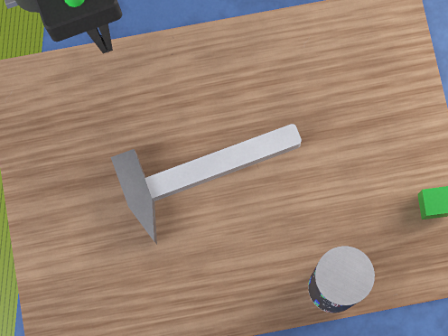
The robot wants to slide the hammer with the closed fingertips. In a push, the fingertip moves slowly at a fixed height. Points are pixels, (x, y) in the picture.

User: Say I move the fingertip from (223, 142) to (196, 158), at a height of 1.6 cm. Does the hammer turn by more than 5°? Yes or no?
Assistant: No

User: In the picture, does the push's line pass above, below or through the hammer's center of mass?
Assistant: Through it

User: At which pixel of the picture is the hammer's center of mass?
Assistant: (145, 187)
